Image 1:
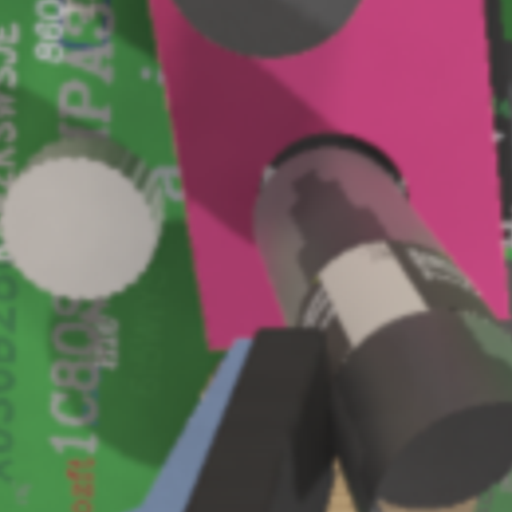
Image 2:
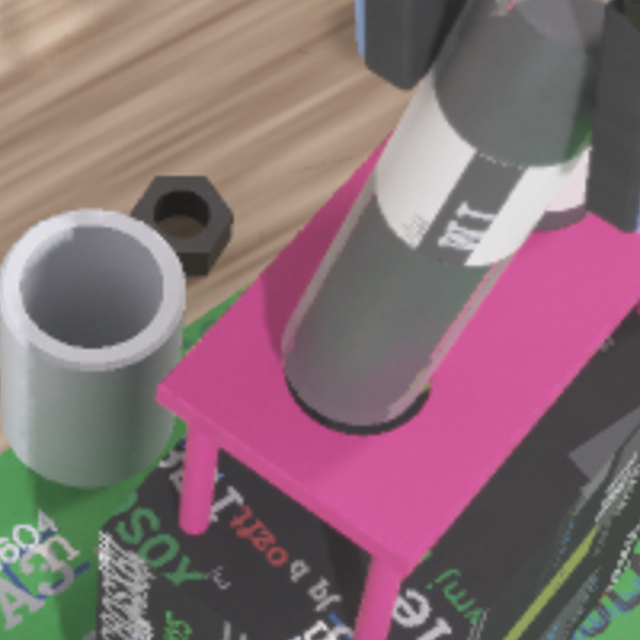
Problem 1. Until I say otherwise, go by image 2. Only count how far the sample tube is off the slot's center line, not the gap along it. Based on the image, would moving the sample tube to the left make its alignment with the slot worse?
Yes
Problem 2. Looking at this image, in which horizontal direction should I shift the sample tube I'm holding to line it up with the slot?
To the right.
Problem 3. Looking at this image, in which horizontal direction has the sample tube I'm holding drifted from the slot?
To the left.
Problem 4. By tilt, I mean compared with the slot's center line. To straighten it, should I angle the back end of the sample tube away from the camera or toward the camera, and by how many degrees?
Away from the camera, 2 degrees
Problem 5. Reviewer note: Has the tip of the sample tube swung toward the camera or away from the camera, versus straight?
The tip has swung 2° away from the camera.
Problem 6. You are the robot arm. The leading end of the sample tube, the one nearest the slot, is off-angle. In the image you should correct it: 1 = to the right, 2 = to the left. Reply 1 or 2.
1
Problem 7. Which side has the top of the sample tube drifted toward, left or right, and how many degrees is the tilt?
Right, 10°
